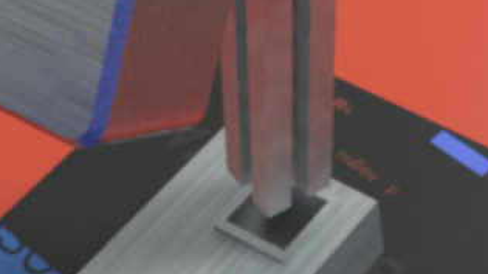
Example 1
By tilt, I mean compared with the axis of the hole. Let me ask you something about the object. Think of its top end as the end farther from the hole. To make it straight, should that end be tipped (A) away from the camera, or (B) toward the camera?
A

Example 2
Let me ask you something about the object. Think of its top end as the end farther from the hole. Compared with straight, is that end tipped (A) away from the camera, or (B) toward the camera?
B

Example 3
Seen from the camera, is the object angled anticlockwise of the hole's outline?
No

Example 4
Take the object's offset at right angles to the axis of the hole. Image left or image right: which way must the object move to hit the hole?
Image left

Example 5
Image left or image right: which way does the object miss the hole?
Image right

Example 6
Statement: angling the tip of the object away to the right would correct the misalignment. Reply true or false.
true

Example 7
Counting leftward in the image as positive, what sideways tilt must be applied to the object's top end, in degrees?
7°
